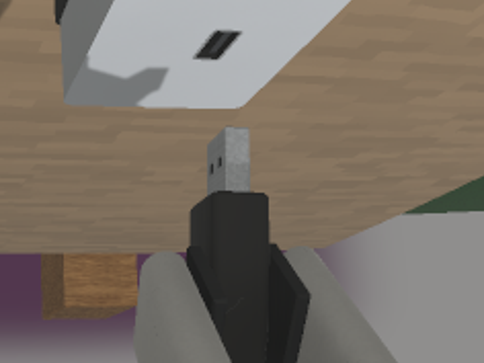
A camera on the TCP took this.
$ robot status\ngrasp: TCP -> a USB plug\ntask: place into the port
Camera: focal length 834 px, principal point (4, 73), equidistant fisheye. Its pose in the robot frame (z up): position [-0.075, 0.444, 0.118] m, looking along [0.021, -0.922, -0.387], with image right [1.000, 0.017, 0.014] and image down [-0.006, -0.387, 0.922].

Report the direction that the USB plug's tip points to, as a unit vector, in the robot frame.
[0.08, 0.06, -1.00]

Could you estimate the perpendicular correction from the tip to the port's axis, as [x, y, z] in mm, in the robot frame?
[0.0, -0.1, 0.0]

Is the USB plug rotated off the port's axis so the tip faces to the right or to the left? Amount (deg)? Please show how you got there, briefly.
Tip at (227, 135)
30 mm back along its center line: (226, 303)
If it were straight, that would be at (242, 301)
The difference has a component of 16.1 px to the left
At about 5.8 px/mm, that's 16.1 / 5.8 = 2.8 mm
Its tail end leans asin(2.8 / 30) = 5° that way, so its tip points to the right
Answer: 5 degrees right

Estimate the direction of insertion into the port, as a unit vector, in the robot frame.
[0.00, 0.00, -1.00]

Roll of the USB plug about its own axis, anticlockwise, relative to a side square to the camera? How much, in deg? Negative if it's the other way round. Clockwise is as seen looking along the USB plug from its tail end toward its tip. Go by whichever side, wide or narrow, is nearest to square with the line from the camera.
-17

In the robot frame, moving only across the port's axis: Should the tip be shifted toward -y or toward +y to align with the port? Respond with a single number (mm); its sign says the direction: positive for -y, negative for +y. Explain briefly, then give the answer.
Move to the right ≈ 0.0 mm, along [0.95, 0.30, 0.00]
Move away from the viewer ≈ 0.1 mm, along [0.30, -0.95, 0.00]
y: 0.0 × 0.3 + 0.1 × -0.95 = -0.1 mm
Answer: +0.1
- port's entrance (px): (216, 45)
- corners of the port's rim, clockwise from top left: (216, 30), (240, 32), (217, 59), (194, 58)
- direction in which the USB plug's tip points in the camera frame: [0.07, -0.94, 0.33]
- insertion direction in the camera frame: [-0.01, -0.92, 0.39]
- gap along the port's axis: 17.8 mm
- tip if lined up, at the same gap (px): (227, 135)
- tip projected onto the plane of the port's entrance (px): (217, 45)
